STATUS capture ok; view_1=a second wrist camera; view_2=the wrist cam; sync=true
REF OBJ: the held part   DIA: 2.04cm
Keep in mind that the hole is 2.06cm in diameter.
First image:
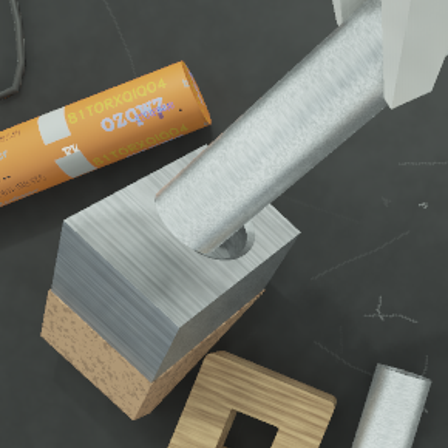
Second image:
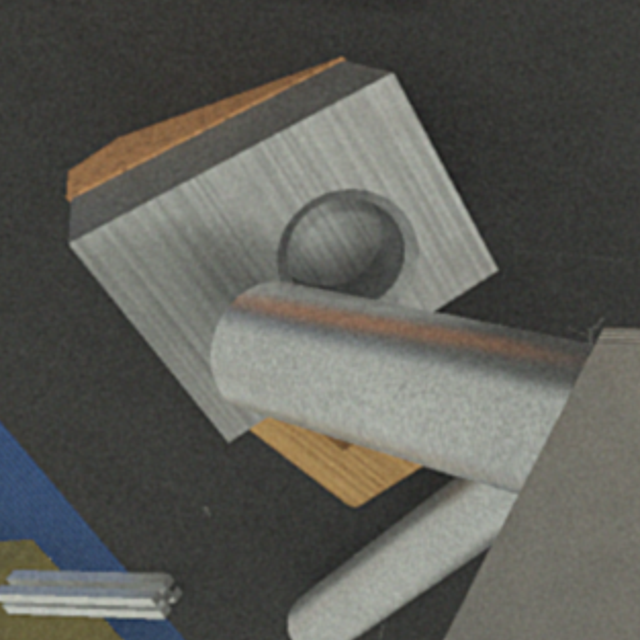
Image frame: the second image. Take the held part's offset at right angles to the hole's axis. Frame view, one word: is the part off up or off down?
down
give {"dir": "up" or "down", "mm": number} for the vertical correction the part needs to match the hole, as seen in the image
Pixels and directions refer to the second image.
{"dir": "up", "mm": 7.7}
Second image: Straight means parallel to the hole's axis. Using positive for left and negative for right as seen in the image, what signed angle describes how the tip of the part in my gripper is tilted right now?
30°
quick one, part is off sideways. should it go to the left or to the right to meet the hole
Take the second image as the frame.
to the right
